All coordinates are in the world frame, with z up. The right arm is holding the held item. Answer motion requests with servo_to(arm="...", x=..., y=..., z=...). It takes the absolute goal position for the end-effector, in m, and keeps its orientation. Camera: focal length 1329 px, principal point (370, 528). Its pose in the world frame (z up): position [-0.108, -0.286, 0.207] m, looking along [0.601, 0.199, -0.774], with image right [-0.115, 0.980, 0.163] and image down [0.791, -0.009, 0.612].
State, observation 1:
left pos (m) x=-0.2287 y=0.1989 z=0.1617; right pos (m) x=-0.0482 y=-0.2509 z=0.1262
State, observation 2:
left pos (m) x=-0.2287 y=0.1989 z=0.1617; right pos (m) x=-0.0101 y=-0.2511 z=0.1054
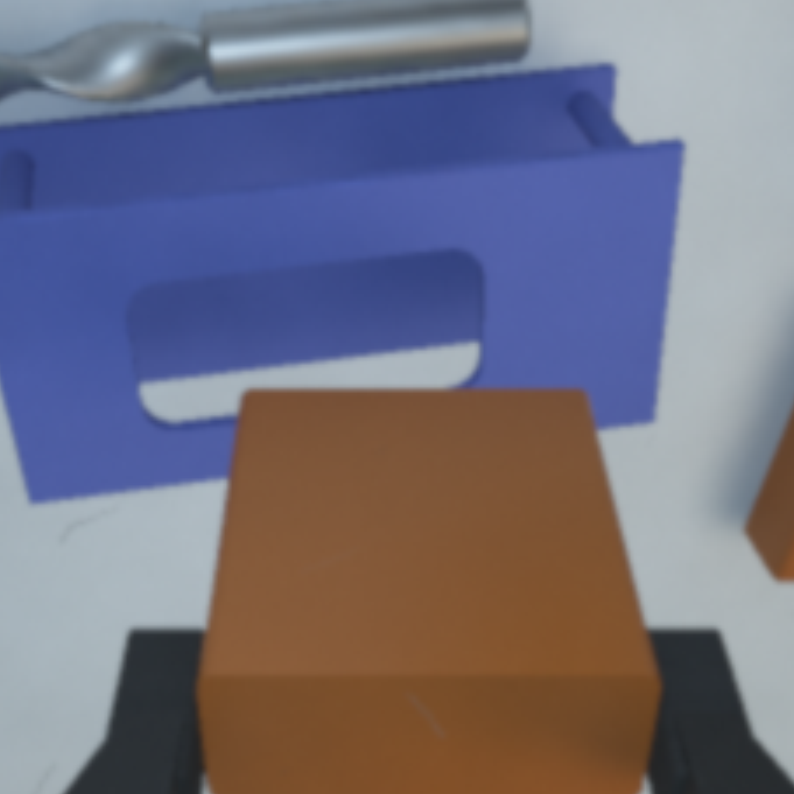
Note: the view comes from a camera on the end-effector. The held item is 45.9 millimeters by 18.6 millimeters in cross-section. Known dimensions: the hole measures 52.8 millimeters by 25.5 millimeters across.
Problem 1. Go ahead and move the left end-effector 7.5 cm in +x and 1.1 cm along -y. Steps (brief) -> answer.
Now at x=-0.2287 y=0.1989 z=0.1617
Move by x=0.0750 y=-0.0110 z=0.0000
x: -0.2287 + 0.0750 = -0.1537
y: 0.1989 - 0.0110 = 0.1879
z: 0.1617 + 0.0000 = 0.1617
So: servo_to(arm="left", x=-0.1537, y=0.1879, z=0.1617)
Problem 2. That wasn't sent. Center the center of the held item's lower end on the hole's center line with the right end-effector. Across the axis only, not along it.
servo_to(arm="right", x=-0.0099, y=-0.2614, z=0.1054)
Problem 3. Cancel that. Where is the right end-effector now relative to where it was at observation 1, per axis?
x=0.0381 y=-0.0002 z=-0.0208
